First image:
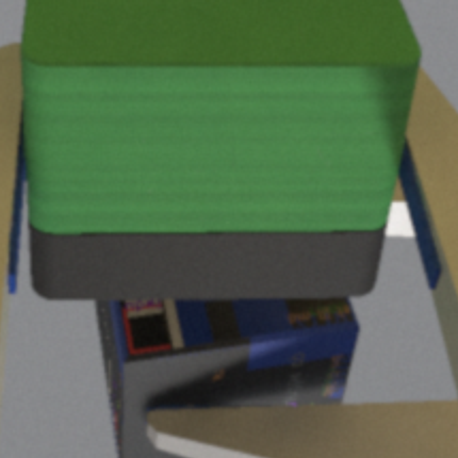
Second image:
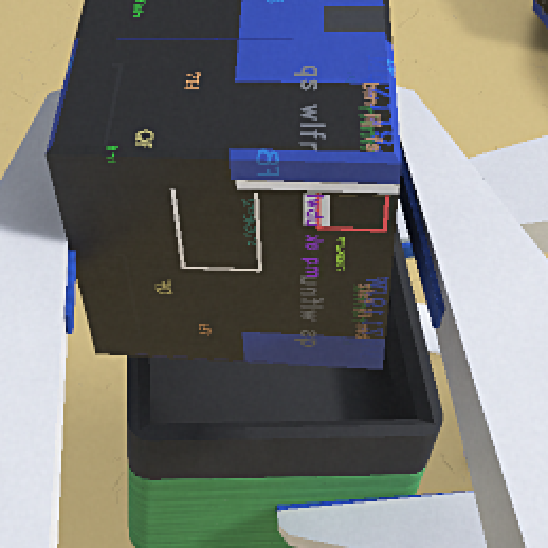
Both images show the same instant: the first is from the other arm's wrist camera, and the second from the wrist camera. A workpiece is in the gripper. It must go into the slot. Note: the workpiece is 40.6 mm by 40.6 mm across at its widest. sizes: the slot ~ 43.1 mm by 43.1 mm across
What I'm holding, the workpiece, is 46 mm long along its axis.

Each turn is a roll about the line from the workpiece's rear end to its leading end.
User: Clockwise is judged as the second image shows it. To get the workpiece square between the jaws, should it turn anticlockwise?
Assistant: Yes

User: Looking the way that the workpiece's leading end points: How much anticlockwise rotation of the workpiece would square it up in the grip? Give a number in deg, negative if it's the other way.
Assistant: 8

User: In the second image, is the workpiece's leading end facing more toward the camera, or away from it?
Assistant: Away

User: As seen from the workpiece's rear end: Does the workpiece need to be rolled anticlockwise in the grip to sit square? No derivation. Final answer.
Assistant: Yes
